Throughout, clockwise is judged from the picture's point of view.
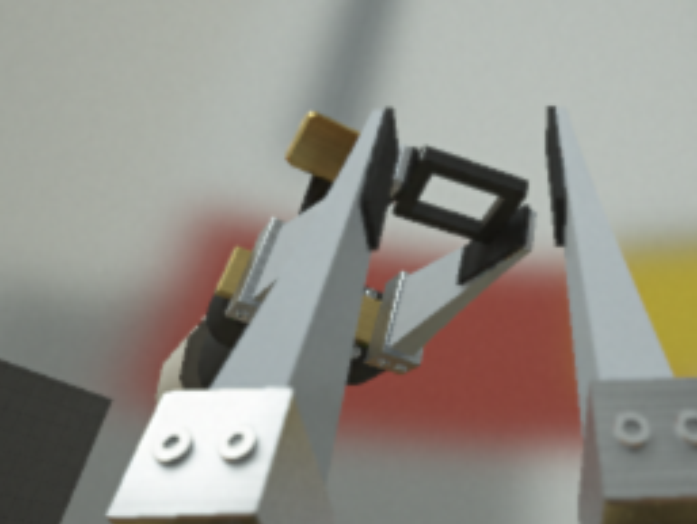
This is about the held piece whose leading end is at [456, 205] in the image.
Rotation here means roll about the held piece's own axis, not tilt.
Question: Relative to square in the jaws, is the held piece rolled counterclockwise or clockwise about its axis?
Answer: Counterclockwise
